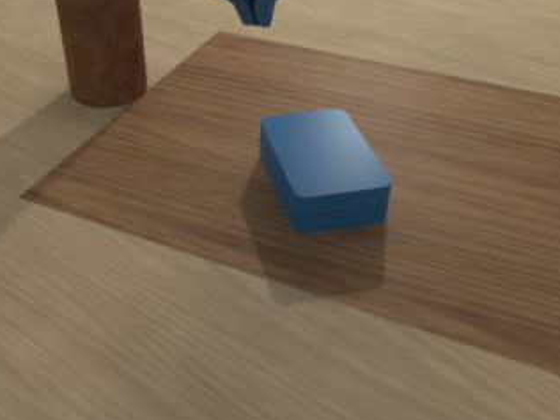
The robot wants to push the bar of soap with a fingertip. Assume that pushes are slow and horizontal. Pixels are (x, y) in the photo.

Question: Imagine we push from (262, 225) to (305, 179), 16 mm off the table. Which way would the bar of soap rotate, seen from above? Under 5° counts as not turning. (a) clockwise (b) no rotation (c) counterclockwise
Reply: c
